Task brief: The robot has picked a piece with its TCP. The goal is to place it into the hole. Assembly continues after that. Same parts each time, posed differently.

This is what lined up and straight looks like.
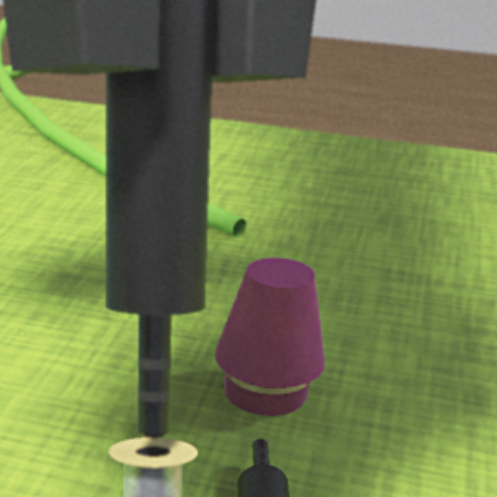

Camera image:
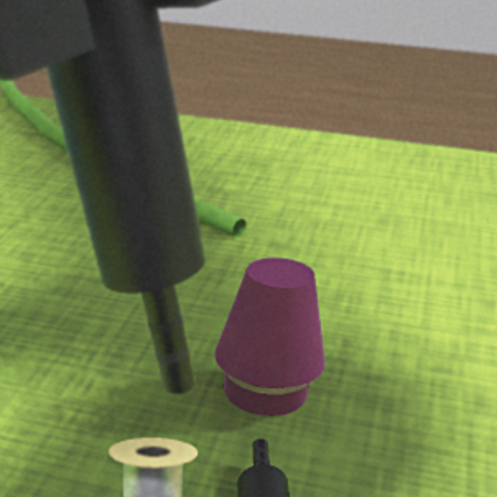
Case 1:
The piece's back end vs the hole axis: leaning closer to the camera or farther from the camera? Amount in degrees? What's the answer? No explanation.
Closer, 17°
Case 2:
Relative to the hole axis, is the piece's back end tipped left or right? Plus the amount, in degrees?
Left, 12°
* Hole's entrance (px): (153, 451)
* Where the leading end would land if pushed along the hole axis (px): (178, 454)
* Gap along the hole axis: 0.74 cm
